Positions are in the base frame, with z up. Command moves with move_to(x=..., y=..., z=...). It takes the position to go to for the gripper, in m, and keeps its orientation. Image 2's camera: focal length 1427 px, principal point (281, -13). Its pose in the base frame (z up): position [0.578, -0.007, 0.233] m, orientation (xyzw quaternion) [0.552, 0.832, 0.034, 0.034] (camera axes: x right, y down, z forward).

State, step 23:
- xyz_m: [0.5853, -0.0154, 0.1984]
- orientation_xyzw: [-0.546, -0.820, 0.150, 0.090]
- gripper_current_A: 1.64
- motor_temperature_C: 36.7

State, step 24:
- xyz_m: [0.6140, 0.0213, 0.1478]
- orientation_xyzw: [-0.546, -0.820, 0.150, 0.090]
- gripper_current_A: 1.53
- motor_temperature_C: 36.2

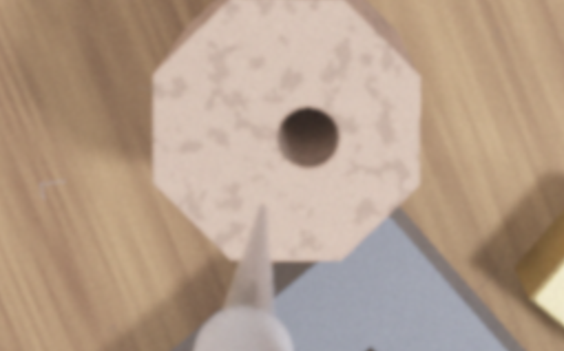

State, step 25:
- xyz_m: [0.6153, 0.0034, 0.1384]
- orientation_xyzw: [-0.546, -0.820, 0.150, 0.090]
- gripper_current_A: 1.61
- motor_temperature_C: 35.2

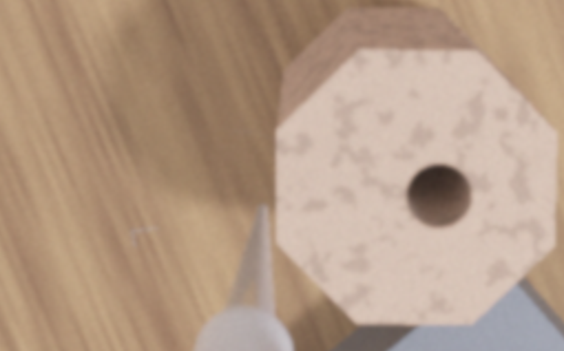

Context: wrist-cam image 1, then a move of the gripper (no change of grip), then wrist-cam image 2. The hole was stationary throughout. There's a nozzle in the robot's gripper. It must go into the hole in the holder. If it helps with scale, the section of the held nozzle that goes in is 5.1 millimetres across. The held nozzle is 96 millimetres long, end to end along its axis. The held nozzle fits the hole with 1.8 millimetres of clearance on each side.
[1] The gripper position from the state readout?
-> [0.6153, 0.0034, 0.1384]
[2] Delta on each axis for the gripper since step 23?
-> [0.0300, 0.0188, -0.0600]
